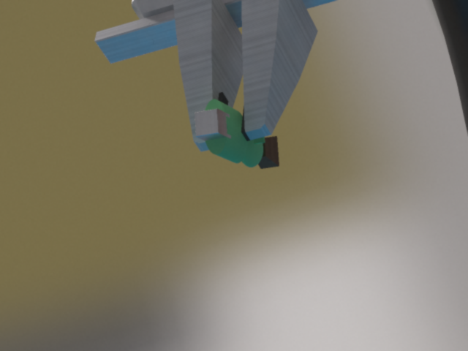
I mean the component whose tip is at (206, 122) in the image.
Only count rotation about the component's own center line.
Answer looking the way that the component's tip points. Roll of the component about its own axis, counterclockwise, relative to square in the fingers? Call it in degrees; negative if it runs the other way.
4.3
